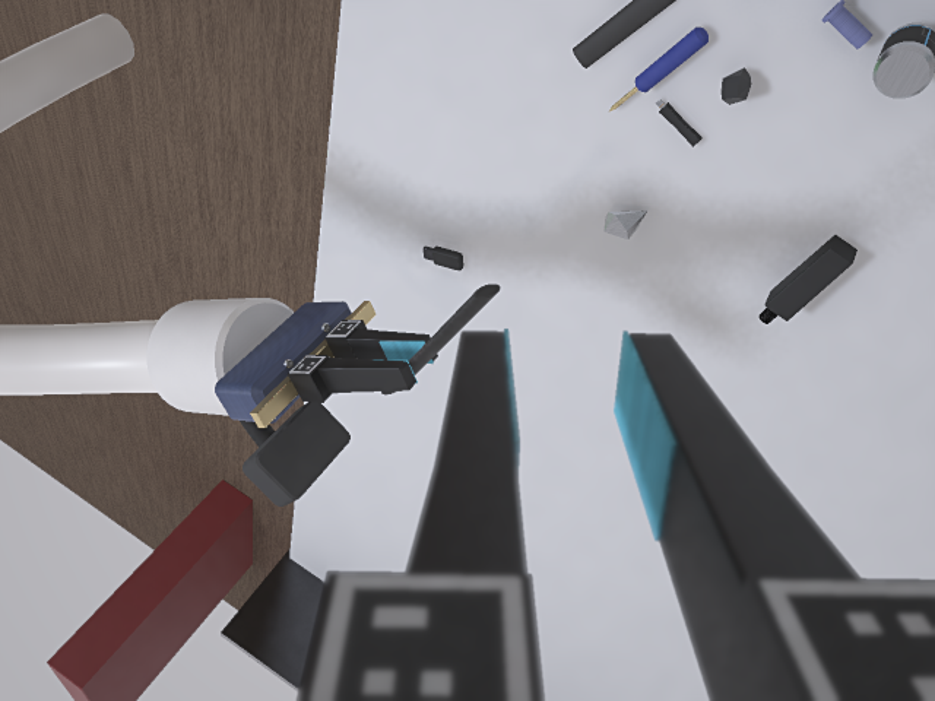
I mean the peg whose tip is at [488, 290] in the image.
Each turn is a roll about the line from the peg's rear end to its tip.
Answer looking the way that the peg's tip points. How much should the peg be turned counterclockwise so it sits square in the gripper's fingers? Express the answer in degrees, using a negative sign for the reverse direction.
-19.9
